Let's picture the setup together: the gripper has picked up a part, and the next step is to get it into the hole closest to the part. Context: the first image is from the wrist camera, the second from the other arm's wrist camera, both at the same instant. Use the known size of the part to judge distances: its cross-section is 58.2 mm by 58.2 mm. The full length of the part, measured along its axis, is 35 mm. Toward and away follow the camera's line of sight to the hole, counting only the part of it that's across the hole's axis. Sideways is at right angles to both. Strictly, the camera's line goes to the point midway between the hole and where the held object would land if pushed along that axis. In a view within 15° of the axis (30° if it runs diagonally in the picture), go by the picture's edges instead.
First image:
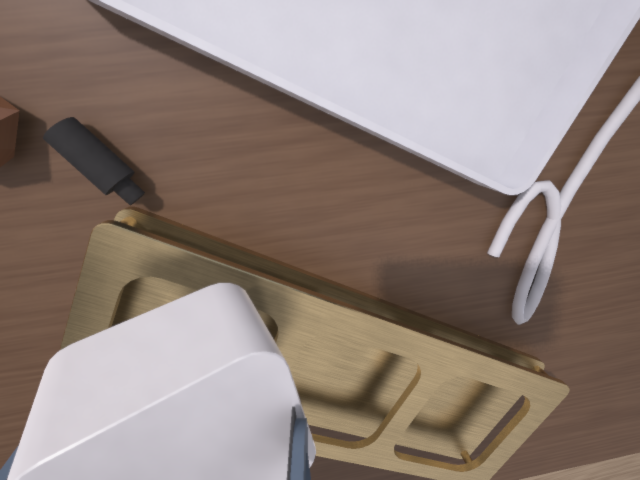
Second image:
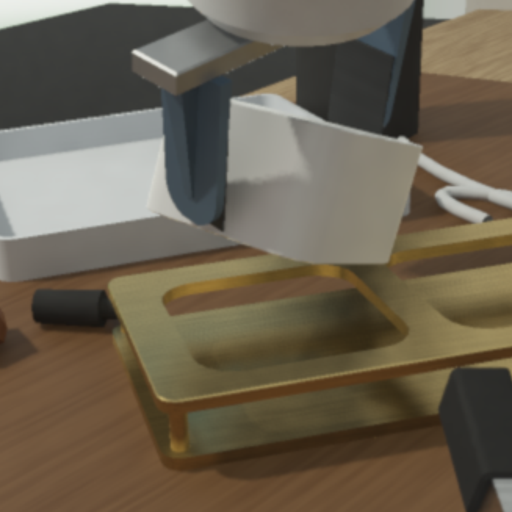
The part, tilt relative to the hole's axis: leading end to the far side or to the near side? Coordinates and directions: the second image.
near side
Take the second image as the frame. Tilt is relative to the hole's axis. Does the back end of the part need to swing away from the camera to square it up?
No
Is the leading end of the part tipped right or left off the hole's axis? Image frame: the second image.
left
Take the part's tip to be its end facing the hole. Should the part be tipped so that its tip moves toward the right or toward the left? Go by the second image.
Its tip should move toward the right.
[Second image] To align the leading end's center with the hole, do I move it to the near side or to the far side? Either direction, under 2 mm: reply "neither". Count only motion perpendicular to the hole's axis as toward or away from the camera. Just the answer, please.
near side
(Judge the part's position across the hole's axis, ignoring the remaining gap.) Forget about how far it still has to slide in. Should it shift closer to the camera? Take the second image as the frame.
Yes
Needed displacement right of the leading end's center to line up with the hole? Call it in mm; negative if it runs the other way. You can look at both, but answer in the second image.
3
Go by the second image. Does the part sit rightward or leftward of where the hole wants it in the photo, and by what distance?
Leftward, 3 mm
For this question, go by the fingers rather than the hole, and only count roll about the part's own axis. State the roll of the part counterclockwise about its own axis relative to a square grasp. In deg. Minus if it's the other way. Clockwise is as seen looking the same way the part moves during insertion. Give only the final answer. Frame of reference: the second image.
10
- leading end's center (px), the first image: (183, 376)
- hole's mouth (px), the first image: (187, 356)
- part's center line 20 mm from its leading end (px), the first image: (191, 426)
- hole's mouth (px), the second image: (278, 312)
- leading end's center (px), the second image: (268, 235)
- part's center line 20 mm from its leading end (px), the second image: (286, 168)
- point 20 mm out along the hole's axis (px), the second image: (277, 248)
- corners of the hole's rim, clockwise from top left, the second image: (154, 288), (339, 260), (424, 340), (202, 377)
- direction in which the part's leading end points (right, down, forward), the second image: [-0.22, 0.94, 0.25]
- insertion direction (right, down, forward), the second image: [0.08, 0.90, 0.43]
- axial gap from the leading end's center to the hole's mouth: 20 mm
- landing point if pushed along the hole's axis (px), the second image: (269, 298)
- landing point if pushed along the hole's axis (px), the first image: (197, 337)
